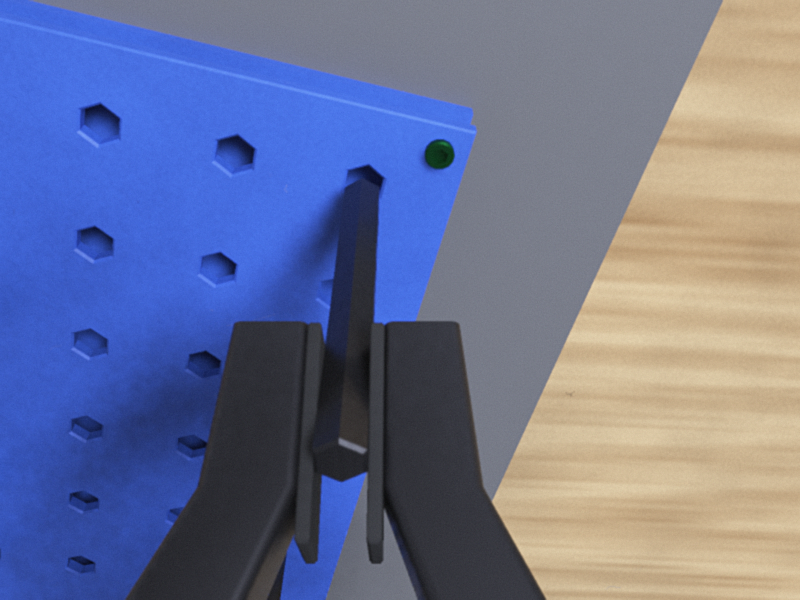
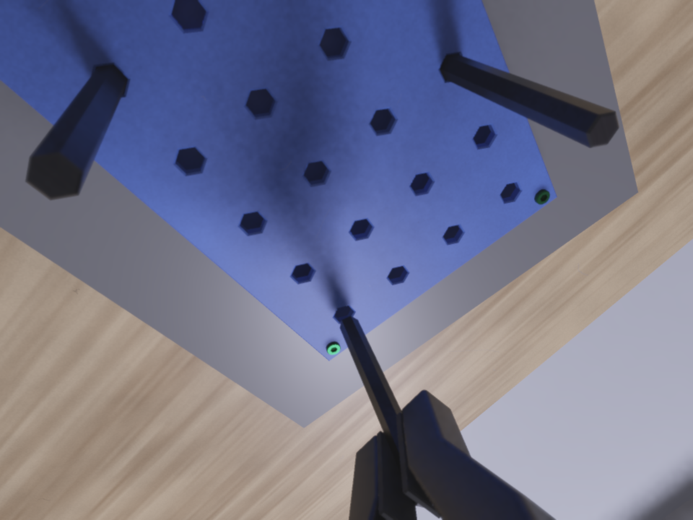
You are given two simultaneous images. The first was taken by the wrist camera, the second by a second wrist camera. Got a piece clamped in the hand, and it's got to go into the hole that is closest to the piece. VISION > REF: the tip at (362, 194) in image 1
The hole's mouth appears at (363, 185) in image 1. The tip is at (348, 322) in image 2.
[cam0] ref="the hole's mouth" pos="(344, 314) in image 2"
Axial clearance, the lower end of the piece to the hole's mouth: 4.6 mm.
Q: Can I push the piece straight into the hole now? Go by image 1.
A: Not yet. Turn the piece 14 deg clockwise, as seen from its rear end. Then push it straight in.
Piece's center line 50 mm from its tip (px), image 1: (348, 367)
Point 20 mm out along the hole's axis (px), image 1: (359, 238)
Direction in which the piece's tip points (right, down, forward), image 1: [0.00, -0.57, 0.82]
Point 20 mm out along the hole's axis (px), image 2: (361, 352)
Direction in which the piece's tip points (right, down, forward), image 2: [-0.28, -0.53, 0.80]
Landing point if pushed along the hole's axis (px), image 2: (344, 314)
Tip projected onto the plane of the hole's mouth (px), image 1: (363, 183)
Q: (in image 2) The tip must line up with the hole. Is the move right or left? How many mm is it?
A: Left, 0.2 mm
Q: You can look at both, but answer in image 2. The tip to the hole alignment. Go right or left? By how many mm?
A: Left, 0.2 mm
